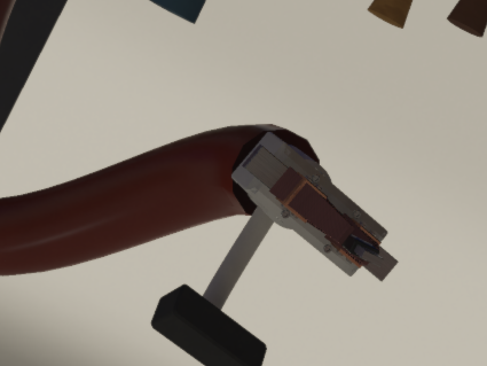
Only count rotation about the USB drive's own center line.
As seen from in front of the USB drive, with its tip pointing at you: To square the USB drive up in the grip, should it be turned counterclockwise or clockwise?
Clockwise

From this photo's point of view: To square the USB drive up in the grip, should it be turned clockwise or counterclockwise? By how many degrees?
Clockwise, 12.7°

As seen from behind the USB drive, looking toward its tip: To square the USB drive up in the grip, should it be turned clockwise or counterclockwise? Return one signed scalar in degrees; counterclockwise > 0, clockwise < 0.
12.7
